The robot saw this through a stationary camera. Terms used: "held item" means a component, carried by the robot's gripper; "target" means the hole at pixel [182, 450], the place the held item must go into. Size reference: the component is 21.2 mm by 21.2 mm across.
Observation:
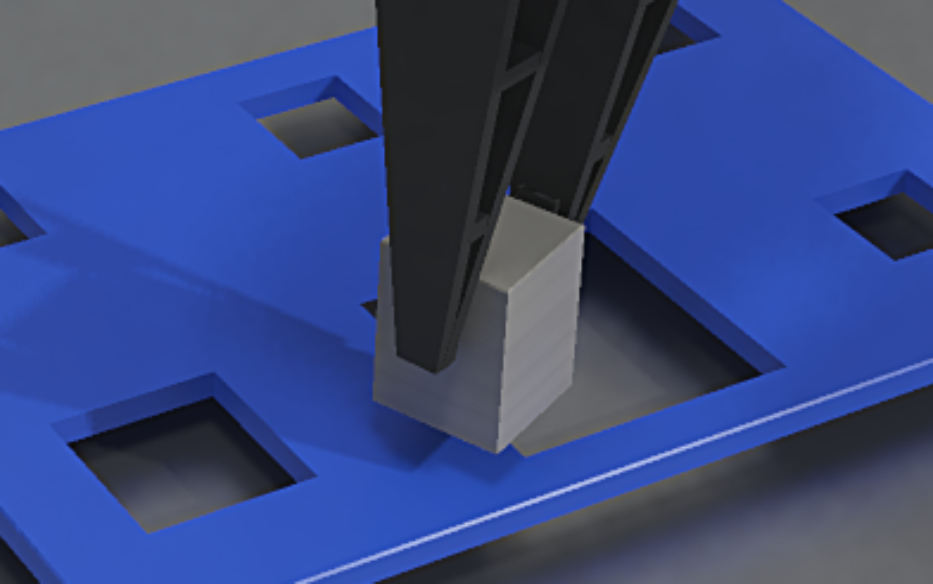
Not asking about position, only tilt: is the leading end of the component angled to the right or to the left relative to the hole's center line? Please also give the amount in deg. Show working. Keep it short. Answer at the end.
Leading end at [472, 393]
20 mm back along its center line: [479, 282]
If it were straight, that would be at [483, 281]
The difference has a component of 3.7 px to the left
At about 6.98 px/mm, that's 3.7 / 6.98 = 0.5 mm
Its tail end leans asin(0.5 / 20) = 1° that way, so its leading end points to the right
Final answer: Right, 1 degree

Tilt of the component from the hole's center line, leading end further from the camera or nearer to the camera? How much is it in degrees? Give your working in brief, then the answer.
If it were straight, the component would be seen about 54° from end-on
It's seen about 53° from end-on
Its tail end leans 54 - 53 = 1° nearer to the camera, so its leading end points further from the camera
Final answer: Further, 1 degree

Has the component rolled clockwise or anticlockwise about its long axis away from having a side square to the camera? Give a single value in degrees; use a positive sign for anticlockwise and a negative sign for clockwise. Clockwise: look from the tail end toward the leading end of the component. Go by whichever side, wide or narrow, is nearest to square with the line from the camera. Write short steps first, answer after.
Across its leading end, its midline runs from [411, 367] to [534, 420]
Square to the camera, that would run from [400, 387] to [544, 400]
So it's rolled about 29° clockwise
Final answer: -29

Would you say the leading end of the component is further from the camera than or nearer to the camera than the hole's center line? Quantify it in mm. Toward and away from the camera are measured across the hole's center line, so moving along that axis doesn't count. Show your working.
Leading end at [472, 393], hole at [182, 450]
Gap along the axis ≈ 7.3 mm
Pushed straight in, it lands at [468, 433]
Its miss has a component of 42.3 px further from the camera
Scale that way ≈ 4.11 px/mm
Offset = 42.3 / 4.11 = 10.3 mm
Final answer: Further, 10.3 mm

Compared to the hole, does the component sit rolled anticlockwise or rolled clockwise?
Anticlockwise

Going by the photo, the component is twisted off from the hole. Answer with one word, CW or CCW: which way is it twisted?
CCW
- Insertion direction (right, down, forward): [-0.01, 0.88, 0.47]
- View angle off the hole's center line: 53 degrees
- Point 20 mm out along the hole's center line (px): [187, 339]
